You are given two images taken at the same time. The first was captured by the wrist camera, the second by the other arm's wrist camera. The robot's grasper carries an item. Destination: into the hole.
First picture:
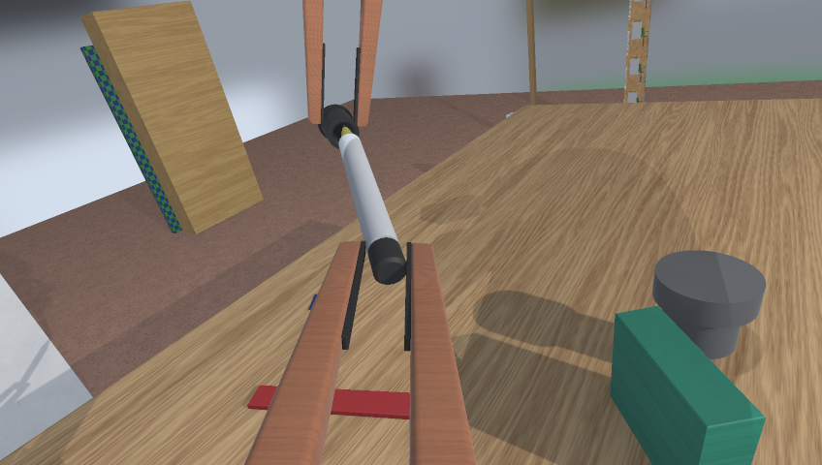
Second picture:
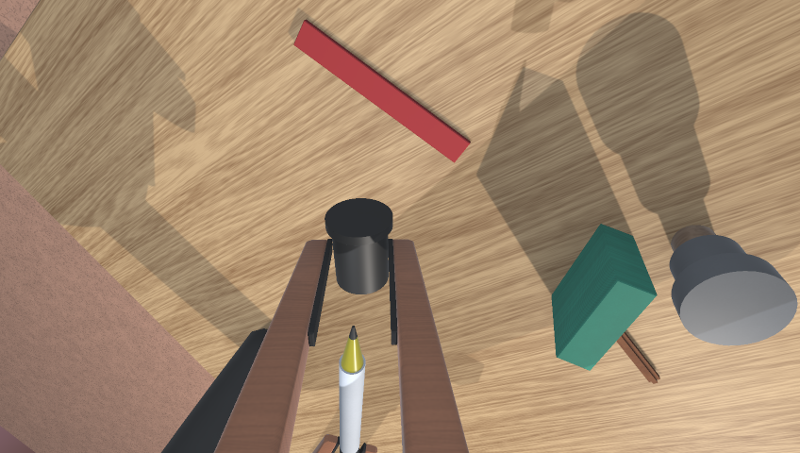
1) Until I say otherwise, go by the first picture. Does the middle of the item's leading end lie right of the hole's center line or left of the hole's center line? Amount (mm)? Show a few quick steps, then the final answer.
Leading end at x=343, y=125, hole at x=343, y=133
Gap along the axis ≈ 15.5 mm
Pushed straight in, it lands at x=337, y=117
Its miss has a component of 4.2 px left
Scale that way ≈ 1.9 px/mm
Offset = 4.2 / 1.9 = 2.2 mm
=> 2.2 mm left
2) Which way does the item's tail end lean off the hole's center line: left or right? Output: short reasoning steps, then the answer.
Leading end at x=343, y=125
50 mm back along its center line: x=358, y=170
If it were straight, that would be at x=369, y=158
The difference has a component of 11.5 px left
At about 2.49 px/mm, that's 11.5 / 2.49 = 4.6 mm
Its tail end leans asin(4.6 / 50) = 5° that way, so its leading end points right
=> Left
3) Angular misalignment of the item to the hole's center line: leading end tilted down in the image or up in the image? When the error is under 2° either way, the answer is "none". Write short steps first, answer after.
Leading end at x=343, y=125
50 mm back along its center line: x=358, y=170
If it were straight, that would be at x=369, y=158
The difference has a component of 11.0 px down in the image
At about 2.4 px/mm, that's 11.0 / 2.4 = 4.6 mm
Its tail end leans asin(4.6 / 50) = 5° that way, so its leading end points up in the image
=> Up
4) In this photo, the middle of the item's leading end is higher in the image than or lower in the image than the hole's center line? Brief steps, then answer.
Leading end at x=343, y=125, hole at x=343, y=133
Gap along the axis ≈ 15.5 mm
Pushed straight in, it lands at x=337, y=117
Its miss has a component of 16.5 px up in the image
Scale that way ≈ 1.9 px/mm
Offset = 16.5 / 1.9 = 8.7 mm
=> Higher
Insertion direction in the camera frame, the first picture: [-0.33, -0.47, 0.82]
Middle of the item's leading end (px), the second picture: x=353, y=326
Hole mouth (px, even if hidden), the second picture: x=362, y=275
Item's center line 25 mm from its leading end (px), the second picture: x=352, y=364
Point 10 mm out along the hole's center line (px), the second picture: x=363, y=297
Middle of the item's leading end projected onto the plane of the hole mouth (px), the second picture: x=350, y=294
